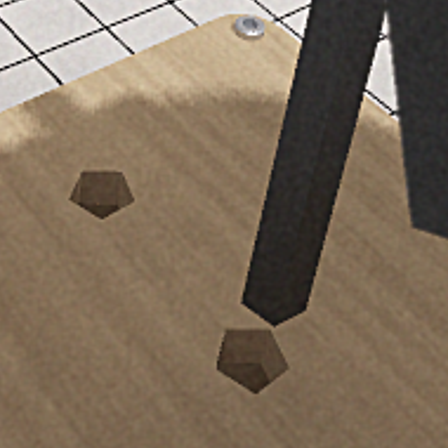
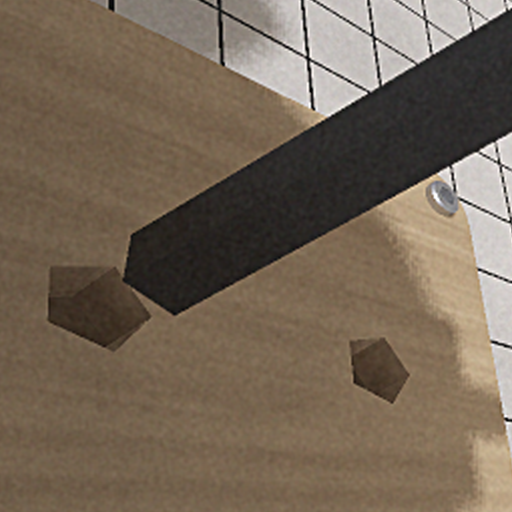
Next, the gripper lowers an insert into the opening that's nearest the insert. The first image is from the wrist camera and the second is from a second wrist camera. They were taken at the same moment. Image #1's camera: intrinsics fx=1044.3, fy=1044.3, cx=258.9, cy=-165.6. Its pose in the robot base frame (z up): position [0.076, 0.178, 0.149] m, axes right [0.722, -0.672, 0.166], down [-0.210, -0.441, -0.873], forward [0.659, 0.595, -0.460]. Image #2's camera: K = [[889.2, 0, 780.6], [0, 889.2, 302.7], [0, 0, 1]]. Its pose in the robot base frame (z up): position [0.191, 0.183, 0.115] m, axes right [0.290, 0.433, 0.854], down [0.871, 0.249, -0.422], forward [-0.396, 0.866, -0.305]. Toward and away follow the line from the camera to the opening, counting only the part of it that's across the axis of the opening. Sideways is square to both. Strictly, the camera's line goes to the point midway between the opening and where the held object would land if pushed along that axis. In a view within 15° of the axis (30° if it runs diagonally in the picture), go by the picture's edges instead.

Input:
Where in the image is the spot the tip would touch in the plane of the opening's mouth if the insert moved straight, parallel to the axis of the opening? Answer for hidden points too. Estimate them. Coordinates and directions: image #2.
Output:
(97, 318)

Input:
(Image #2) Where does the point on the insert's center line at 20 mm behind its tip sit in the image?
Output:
(337, 175)

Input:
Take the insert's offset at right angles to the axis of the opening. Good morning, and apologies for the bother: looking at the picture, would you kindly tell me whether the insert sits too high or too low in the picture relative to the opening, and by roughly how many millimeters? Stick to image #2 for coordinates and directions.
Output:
Too low, by 1.0 mm

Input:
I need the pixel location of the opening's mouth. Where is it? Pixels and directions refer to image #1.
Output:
(251, 357)

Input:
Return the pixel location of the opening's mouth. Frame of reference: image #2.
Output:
(97, 304)

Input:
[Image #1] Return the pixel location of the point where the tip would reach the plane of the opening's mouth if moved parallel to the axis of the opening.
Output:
(259, 350)

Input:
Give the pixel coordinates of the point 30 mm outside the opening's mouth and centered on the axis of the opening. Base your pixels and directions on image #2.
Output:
(336, 140)

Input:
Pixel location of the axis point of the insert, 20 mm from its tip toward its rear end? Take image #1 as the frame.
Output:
(306, 165)

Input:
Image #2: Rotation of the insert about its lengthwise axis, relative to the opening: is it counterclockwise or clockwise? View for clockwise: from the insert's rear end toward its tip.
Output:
Clockwise

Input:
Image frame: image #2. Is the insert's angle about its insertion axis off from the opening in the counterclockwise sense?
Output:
No.

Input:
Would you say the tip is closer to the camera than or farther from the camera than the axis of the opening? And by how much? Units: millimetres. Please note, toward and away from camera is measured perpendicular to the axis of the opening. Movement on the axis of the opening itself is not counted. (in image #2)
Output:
1.0 mm closer

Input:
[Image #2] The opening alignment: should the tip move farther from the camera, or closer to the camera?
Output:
Farther

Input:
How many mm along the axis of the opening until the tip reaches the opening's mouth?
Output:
8.9 mm

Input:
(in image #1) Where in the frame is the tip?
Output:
(272, 300)

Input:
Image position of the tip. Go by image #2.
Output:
(163, 274)

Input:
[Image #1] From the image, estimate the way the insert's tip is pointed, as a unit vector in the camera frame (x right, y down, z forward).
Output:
[-0.17, 0.90, 0.41]

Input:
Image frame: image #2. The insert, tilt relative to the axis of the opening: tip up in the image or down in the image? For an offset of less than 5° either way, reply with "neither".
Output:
neither

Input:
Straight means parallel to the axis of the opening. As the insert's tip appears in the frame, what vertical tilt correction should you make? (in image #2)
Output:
Tip tilted down
